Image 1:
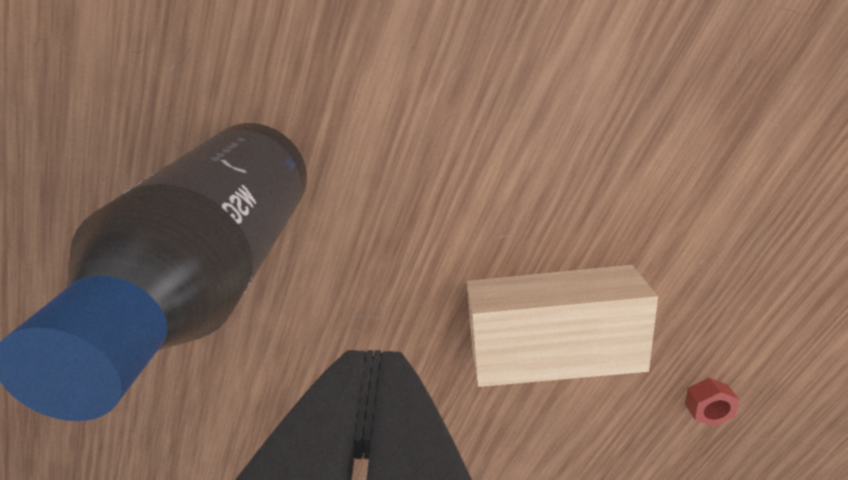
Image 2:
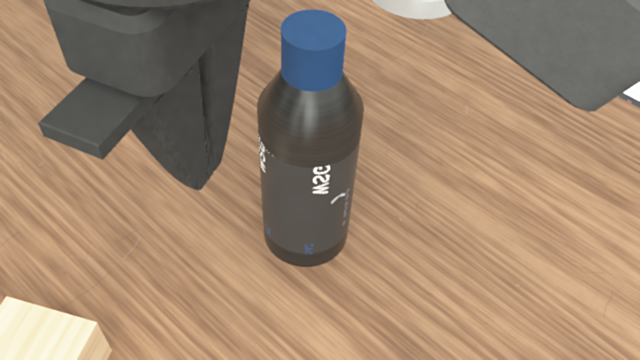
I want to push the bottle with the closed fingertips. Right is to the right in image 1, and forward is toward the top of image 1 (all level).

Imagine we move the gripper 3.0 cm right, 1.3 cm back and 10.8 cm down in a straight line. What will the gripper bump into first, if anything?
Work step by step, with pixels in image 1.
Path of the gripper's tip: (374, 358) to (451, 241)
Height above the table: 12.4 cm to 1.6 cm
Nothing is in the way.
Answer: Nothing
